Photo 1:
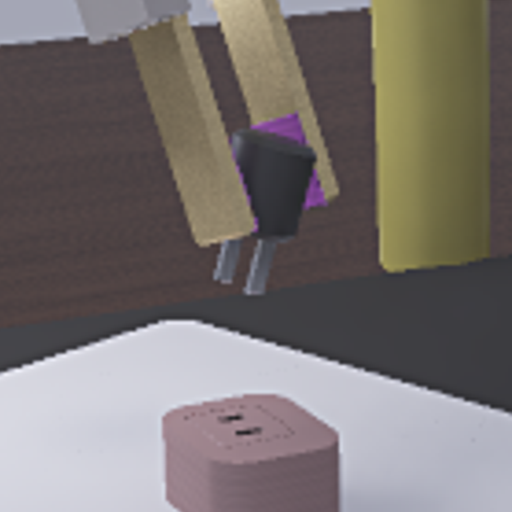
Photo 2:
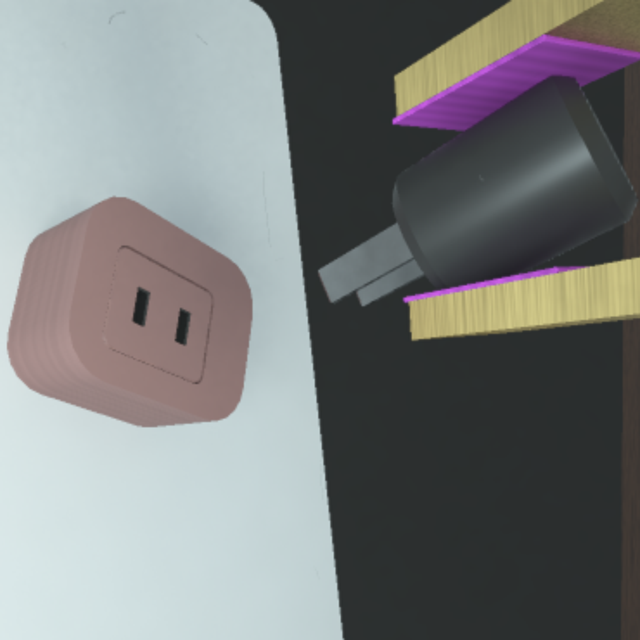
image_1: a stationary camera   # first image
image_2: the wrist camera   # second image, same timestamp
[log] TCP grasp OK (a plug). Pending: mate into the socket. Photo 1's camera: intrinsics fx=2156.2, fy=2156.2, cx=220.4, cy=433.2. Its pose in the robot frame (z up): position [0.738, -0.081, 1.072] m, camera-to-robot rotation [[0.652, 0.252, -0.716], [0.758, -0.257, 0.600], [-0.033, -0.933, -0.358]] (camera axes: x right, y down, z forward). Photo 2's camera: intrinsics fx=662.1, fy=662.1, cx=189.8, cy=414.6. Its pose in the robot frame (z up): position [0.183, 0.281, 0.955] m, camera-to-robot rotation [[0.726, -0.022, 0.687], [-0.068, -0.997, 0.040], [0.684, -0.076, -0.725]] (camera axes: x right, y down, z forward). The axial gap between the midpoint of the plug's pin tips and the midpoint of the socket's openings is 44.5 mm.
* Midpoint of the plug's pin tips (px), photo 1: (237, 287)
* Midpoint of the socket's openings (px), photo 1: (240, 425)
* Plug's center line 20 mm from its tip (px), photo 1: (255, 220)
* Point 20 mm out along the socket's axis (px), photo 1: (238, 361)
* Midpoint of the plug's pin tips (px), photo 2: (341, 290)
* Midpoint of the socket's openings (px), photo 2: (162, 317)
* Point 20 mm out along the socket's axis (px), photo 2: (226, 299)
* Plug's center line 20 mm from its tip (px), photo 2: (444, 231)
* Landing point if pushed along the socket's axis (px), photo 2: (177, 331)
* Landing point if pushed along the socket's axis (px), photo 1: (242, 431)
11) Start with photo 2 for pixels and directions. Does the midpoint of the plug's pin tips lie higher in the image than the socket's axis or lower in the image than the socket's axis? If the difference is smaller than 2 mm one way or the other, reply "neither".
Lower
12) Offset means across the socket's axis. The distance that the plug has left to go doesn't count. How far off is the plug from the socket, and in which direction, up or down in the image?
3.9 mm down
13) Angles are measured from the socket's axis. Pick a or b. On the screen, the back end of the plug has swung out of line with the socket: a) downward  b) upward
b
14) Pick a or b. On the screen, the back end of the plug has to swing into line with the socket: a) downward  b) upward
a
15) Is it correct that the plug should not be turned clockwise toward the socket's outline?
No
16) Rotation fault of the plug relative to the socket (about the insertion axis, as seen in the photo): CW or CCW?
CCW
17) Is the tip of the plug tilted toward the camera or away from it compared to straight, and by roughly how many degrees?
Toward the camera, 10°
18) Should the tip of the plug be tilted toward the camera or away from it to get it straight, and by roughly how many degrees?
Away from the camera, 10°
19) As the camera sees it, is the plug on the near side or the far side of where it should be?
the far side
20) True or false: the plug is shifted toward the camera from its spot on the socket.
False
